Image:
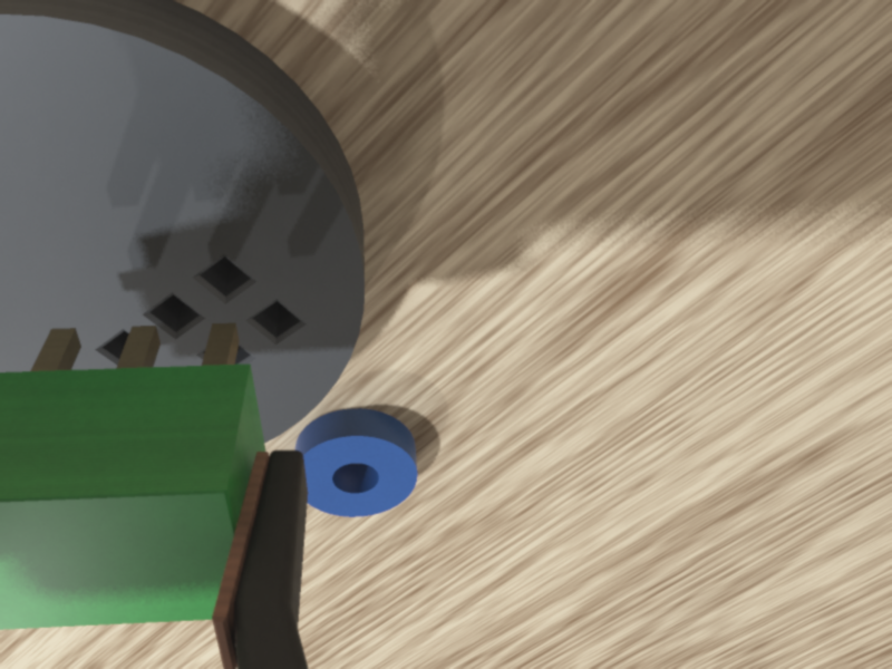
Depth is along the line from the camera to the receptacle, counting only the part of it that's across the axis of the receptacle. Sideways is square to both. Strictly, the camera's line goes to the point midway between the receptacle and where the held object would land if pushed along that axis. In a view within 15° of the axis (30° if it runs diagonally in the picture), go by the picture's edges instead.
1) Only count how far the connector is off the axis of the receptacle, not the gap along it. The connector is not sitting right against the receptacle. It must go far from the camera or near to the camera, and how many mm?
Far from the camera, by 4 mm.
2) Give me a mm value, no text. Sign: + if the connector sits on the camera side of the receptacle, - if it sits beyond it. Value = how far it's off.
4
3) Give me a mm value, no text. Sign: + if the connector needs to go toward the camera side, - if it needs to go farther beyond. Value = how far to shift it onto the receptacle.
-4
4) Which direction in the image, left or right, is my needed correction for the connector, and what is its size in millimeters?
Right, 6 mm
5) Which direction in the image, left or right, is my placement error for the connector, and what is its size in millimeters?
Left, 6 mm
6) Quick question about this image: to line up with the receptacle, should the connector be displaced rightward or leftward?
It should be displaced rightward.
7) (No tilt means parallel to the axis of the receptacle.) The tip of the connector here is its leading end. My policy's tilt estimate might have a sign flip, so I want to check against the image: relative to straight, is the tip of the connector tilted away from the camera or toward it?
The tip is tilted away from the camera.
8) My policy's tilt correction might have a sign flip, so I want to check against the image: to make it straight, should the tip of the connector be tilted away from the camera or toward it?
The tip should be tilted toward the camera.
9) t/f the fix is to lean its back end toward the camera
false
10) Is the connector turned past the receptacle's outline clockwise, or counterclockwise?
clockwise
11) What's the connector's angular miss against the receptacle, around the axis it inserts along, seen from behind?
37 degrees clockwise
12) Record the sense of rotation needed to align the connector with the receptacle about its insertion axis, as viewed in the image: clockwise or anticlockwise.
anticlockwise
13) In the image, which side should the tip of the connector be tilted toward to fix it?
Left
